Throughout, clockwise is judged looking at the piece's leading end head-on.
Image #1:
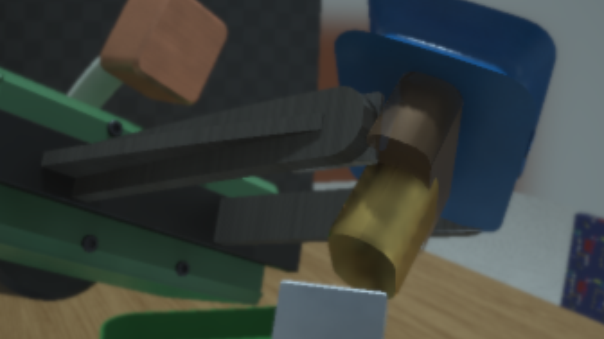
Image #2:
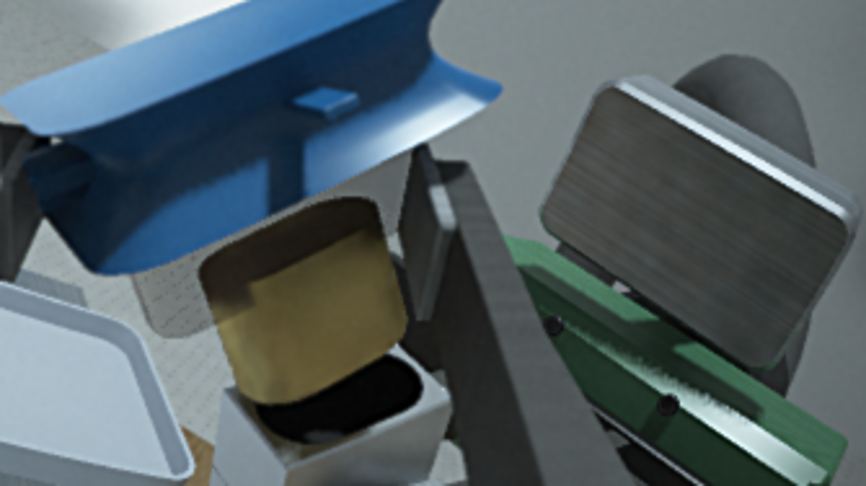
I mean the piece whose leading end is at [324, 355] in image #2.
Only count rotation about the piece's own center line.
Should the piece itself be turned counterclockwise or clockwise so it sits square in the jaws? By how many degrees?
26° counterclockwise
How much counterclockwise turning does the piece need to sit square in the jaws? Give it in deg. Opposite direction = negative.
+26
